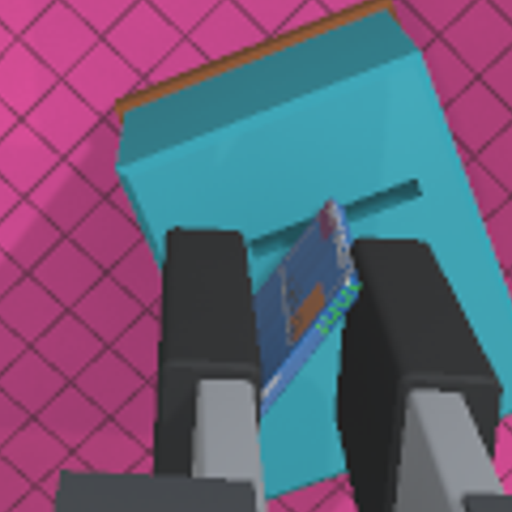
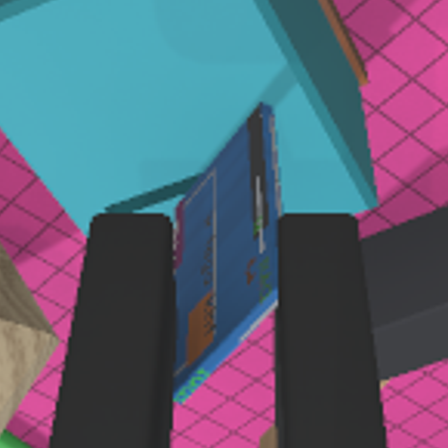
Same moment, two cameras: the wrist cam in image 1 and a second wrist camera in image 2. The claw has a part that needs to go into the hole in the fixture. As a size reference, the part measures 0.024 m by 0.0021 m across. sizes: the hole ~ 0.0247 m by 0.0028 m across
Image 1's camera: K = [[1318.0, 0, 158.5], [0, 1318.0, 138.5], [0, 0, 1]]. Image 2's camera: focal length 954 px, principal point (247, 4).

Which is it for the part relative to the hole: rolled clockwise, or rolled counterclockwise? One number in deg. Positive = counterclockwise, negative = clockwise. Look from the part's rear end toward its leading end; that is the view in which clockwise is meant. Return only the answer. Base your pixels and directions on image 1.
33
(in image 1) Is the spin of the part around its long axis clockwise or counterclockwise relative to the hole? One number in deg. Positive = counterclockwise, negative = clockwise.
33
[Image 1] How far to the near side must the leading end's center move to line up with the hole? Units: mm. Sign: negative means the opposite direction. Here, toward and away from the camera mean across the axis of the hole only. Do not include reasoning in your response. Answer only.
4.8
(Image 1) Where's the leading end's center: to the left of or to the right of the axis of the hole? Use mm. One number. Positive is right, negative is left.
-8.4
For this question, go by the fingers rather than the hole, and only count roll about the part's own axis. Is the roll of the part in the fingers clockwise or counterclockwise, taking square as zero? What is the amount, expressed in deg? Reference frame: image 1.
clockwise, 32°
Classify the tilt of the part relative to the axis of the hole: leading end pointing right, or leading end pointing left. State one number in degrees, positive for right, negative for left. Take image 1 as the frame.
1
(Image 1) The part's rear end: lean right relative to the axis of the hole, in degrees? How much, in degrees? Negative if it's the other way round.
-1
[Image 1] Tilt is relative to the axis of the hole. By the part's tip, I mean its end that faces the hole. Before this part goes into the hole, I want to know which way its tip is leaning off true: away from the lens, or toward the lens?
Away from the lens
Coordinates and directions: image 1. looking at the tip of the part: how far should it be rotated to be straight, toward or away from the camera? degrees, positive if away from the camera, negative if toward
-2°
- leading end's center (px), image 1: (284, 268)
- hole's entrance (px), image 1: (334, 218)
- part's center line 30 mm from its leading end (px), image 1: (294, 355)
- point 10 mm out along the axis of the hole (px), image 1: (342, 244)
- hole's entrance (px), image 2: (179, 188)
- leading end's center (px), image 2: (222, 158)
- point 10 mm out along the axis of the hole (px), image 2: (175, 238)
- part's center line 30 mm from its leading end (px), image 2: (225, 335)
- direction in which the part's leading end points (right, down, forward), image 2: [-0.04, -0.57, 0.82]
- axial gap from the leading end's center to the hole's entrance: 1.4 mm
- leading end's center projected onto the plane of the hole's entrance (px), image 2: (222, 152)
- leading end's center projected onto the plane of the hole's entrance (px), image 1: (283, 265)
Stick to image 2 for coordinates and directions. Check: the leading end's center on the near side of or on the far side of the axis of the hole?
near side
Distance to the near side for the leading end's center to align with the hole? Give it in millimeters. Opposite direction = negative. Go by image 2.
-7.6
